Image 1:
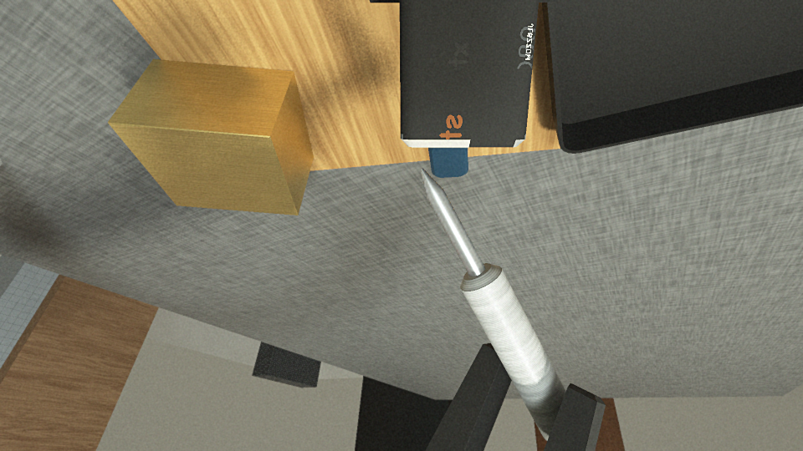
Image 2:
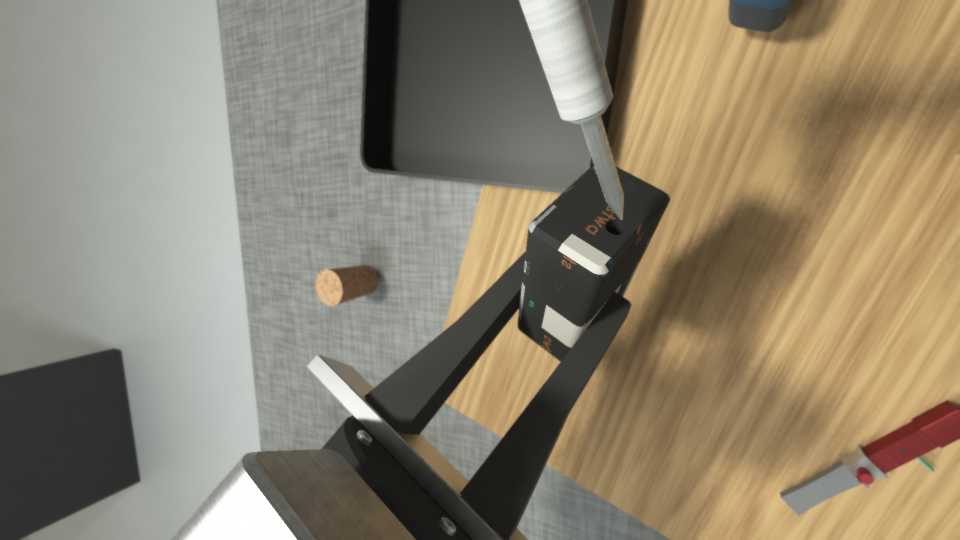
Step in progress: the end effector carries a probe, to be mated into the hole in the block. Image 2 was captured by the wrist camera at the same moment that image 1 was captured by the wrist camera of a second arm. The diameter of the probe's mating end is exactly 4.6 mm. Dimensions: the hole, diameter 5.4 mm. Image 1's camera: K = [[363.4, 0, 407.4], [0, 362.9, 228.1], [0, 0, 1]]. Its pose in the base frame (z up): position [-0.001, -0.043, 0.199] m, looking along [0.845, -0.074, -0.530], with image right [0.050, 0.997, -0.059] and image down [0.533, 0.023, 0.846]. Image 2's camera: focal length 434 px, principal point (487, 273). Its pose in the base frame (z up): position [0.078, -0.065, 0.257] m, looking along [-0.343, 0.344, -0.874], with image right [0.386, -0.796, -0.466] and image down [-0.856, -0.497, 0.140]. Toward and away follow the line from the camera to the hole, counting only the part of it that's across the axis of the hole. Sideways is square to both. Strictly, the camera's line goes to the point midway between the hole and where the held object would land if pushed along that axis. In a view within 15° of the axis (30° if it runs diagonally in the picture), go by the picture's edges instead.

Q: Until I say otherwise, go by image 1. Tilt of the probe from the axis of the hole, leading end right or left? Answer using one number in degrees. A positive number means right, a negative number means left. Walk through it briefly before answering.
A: Leading end at (421, 168)
50 mm back along its center line: (511, 335)
If it were straight, that would be at (419, 346)
The difference has a component of 89.8 px right
At about 3.68 px/mm, that's 89.8 / 3.68 = 24.4 mm
Its rear end leans asin(24.4 / 50) = 29° that way, so its leading end points left
=> -29
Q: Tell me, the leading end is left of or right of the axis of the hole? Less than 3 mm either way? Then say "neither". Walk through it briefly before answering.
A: Leading end at (421, 168), hole at (427, 141)
Gap along the axis ≈ 6.1 mm
Pushed straight in, it lands at (421, 142)
Its miss has a component of 5.9 px left
Scale that way ≈ 4.23 px/mm
Offset = 5.9 / 4.23 = 1.4 mm
=> neither
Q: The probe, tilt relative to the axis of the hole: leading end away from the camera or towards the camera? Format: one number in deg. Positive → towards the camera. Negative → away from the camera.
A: -4
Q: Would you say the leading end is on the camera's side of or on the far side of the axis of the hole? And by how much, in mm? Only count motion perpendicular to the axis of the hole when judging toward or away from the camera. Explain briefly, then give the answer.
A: Image 1: leading end at (421, 168), hole at (427, 141)
Image 2: leading end at (621, 219), hole at (615, 227)
Let g be the gap along the axis, d the offset away from image 1's camera, and s the offset to the right in image 1
s ≈ -1.4 mm
In image 1 it looks 6.3 mm out along the axis: 1.0 g - 0.08 d = 6.3
In image 2 it looks 2.4 mm out along the axis: 0.68 g + 0.71 d + 0.19 s = 2.4
Solving: g = 6.1 mm, d = -2.1 mm
=> Camera's side, 2.1 mm
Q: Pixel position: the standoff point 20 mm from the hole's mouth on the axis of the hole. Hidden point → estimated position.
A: (426, 221)
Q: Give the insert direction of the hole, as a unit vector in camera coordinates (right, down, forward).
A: [0.00, -0.95, -0.31]
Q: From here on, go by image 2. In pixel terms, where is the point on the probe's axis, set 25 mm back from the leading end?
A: (594, 133)
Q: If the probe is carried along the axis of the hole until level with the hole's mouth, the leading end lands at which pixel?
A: (615, 234)
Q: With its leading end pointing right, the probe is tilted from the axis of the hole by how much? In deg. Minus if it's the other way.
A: +29
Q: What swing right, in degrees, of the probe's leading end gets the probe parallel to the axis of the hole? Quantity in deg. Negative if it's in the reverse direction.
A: -29
